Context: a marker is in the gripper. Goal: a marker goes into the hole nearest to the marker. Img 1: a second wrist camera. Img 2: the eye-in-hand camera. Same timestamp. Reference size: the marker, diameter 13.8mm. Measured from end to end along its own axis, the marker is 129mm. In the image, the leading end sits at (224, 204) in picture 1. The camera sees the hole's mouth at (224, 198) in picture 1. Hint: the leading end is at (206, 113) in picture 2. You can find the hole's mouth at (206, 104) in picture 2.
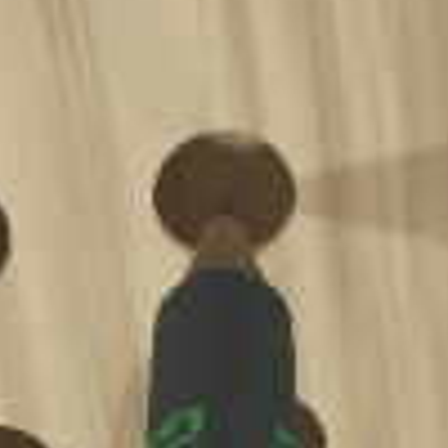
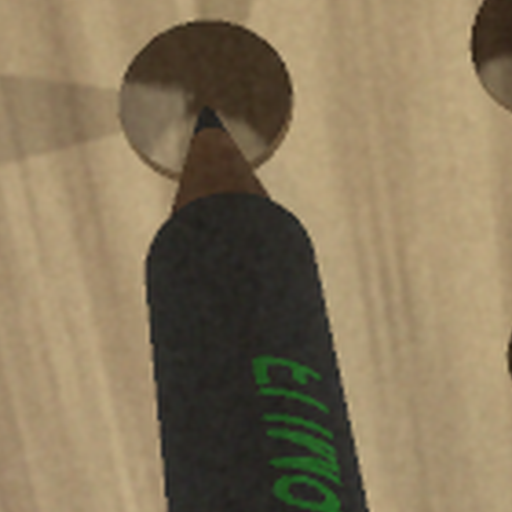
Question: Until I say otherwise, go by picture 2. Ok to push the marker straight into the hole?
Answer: Yes. It's lined up and straight, so push it straight in.
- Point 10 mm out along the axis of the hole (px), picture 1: (223, 236)
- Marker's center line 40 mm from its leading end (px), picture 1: (222, 378)
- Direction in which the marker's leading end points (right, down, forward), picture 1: [0.05, -0.60, 0.80]
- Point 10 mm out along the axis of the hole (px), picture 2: (213, 151)
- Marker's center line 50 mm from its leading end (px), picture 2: (248, 389)
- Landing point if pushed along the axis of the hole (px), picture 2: (205, 105)
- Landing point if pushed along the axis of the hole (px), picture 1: (224, 197)
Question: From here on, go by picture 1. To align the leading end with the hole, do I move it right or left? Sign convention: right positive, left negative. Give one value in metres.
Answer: -0.0001
